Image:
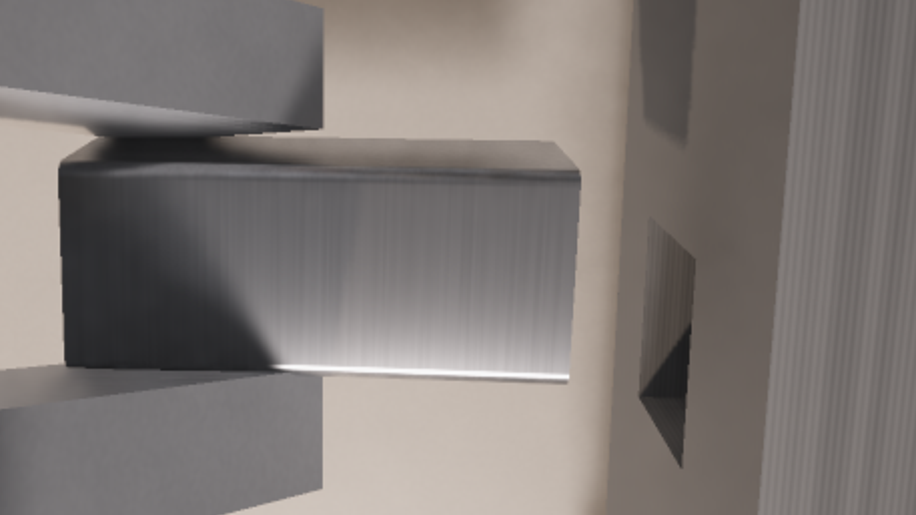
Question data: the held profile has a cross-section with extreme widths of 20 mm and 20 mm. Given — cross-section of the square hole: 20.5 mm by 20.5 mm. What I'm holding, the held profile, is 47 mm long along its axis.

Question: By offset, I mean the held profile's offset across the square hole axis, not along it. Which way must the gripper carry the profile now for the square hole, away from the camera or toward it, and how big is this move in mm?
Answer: Away from the camera, 7.1 mm.
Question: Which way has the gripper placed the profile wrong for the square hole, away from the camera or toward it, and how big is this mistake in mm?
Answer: Toward the camera, 7.1 mm.
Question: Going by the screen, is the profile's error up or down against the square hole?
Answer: The error is up on the screen.
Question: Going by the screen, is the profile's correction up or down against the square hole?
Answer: The correction is down on the screen.
